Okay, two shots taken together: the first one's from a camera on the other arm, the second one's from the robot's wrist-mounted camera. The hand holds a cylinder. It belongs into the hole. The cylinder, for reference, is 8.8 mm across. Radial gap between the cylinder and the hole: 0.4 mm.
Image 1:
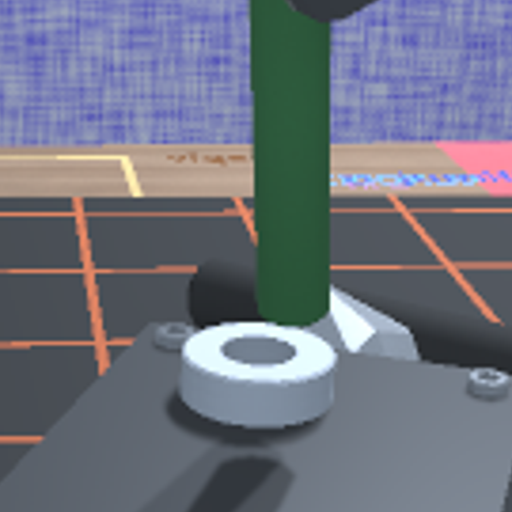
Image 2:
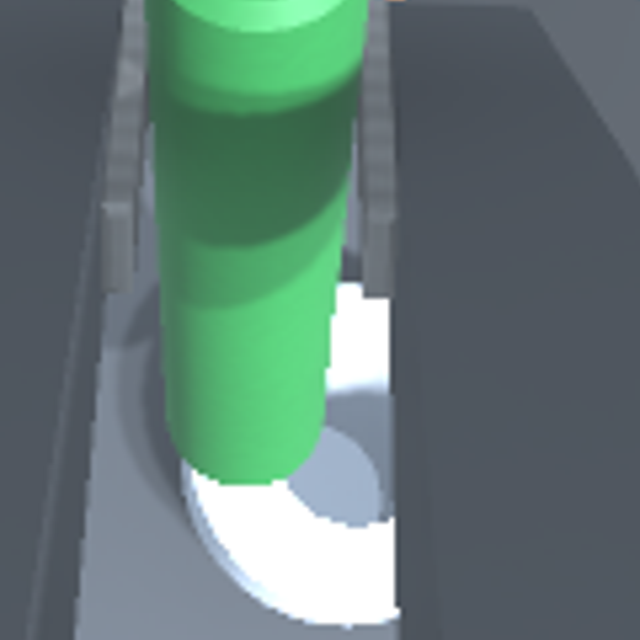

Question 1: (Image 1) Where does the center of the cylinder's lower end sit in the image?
(293, 313)
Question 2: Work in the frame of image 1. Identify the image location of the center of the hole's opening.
(258, 350)
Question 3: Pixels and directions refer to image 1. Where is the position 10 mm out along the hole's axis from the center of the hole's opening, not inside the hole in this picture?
(262, 275)
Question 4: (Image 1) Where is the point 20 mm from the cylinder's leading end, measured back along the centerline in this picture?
(291, 161)
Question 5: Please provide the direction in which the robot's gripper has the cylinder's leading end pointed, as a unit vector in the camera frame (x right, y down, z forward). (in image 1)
[0.05, 0.86, 0.50]
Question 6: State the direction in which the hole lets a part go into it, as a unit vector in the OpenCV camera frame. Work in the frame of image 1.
[-0.03, 0.93, 0.36]
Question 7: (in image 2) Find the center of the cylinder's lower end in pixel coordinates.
(244, 416)
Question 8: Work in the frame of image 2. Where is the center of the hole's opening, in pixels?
(355, 443)
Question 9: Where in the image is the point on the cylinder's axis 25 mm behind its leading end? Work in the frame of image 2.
(249, 249)
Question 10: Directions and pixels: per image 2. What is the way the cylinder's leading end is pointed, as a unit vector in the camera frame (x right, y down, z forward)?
[0.00, 0.49, 0.87]
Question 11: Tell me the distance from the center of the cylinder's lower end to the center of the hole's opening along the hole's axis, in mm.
7.7
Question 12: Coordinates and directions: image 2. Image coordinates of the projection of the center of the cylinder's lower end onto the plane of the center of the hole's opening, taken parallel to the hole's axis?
(230, 439)
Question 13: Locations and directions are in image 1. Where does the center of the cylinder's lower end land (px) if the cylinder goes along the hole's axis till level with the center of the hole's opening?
(290, 371)
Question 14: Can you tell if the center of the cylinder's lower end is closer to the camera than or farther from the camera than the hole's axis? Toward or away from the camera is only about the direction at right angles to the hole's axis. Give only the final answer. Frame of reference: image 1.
Closer
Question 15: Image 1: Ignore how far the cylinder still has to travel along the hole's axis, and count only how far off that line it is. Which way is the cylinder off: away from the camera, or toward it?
toward
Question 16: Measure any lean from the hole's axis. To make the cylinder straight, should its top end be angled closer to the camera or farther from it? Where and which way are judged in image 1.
It should be angled farther from the camera.
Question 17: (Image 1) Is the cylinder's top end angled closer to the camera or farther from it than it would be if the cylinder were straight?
It's angled closer to the camera.
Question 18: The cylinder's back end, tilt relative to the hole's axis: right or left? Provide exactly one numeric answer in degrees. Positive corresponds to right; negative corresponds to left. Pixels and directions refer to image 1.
-4
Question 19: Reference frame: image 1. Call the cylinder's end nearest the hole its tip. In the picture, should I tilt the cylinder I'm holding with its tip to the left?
Yes
